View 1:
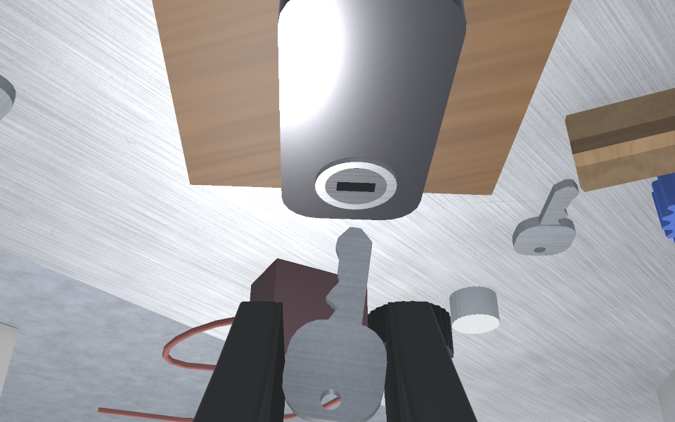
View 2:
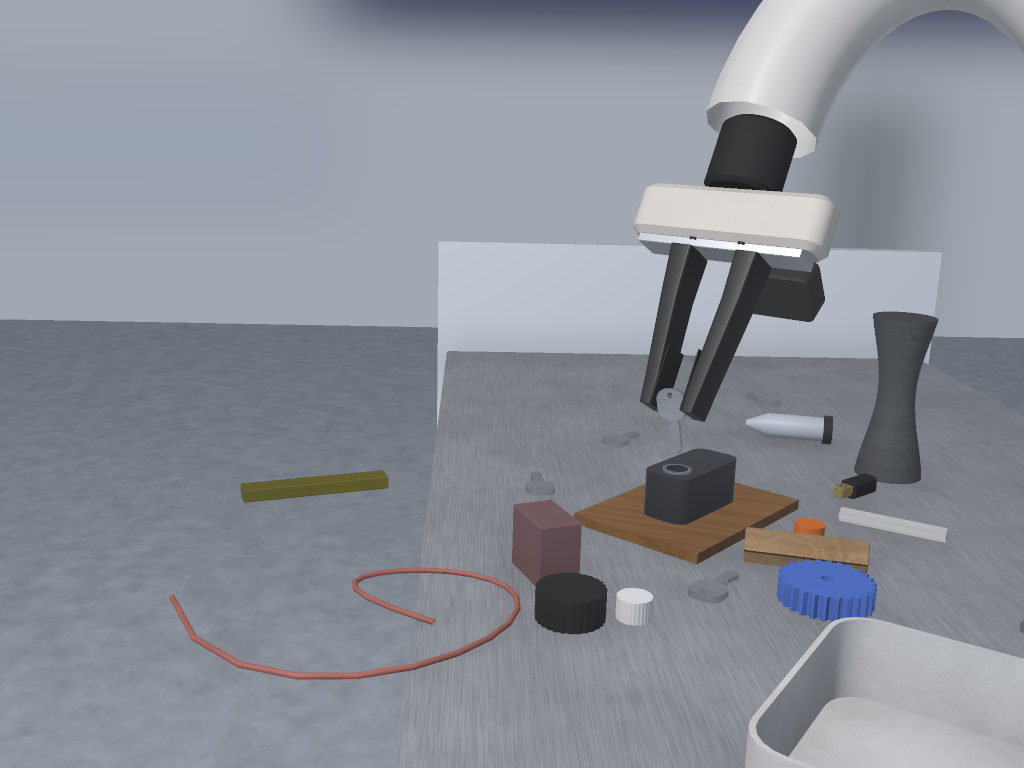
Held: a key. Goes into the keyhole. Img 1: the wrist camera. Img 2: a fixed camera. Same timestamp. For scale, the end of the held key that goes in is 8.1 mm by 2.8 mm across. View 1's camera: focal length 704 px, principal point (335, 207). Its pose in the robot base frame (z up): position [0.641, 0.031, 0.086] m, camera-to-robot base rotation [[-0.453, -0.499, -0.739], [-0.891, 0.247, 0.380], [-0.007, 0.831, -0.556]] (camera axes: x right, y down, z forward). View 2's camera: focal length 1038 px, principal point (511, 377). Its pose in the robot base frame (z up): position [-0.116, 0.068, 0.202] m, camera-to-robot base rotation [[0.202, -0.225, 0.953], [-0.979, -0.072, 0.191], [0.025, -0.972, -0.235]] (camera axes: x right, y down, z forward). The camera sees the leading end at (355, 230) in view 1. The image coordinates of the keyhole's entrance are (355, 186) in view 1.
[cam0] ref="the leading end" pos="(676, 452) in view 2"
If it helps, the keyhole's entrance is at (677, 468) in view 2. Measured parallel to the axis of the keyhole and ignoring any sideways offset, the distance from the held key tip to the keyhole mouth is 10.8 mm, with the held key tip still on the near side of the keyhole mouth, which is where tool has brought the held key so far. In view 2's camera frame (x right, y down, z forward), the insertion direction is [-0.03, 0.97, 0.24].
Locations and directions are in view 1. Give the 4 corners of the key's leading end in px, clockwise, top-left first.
(350, 226), (361, 228), (360, 234), (349, 232)

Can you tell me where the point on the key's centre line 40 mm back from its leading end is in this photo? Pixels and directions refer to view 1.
(329, 413)

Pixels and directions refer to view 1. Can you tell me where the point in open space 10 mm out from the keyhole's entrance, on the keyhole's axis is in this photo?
(356, 224)

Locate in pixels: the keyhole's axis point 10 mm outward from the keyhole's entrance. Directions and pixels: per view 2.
(678, 453)

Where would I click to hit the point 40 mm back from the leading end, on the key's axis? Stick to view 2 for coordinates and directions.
(671, 391)

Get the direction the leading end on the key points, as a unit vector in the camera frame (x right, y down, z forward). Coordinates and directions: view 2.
[0.12, 0.97, 0.21]

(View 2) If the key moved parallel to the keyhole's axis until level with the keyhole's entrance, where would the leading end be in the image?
(675, 468)

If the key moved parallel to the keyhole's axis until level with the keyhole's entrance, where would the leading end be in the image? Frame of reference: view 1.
(355, 190)

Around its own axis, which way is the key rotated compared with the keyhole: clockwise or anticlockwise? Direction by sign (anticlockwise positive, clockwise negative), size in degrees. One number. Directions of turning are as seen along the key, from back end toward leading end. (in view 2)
3

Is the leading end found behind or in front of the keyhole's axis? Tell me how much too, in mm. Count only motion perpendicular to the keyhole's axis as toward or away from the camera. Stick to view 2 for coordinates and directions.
In front, 1.1 mm

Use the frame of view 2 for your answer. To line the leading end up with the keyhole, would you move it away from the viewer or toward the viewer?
Away
